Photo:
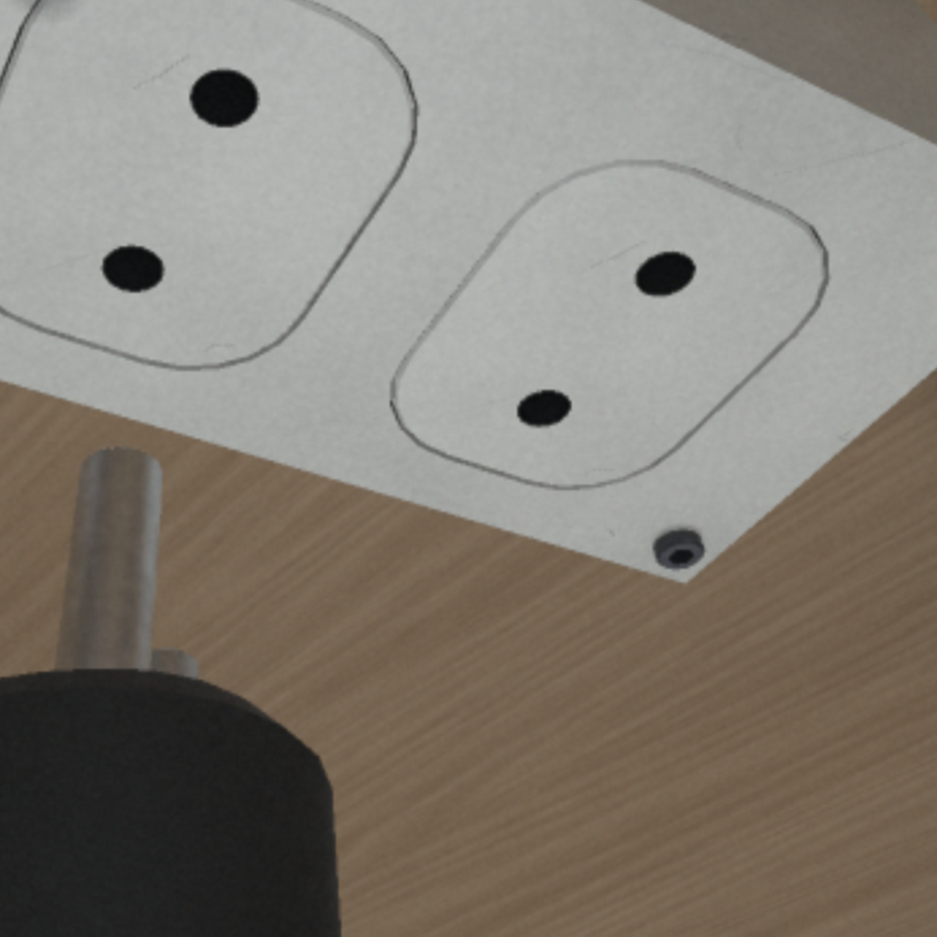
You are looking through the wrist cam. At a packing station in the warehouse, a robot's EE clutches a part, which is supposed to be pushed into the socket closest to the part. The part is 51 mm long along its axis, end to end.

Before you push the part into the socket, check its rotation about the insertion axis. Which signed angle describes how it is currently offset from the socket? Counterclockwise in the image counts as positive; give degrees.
+29°
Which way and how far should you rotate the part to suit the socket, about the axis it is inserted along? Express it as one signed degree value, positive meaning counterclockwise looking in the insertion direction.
-29°
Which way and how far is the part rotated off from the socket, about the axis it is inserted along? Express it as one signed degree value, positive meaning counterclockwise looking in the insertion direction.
+29°
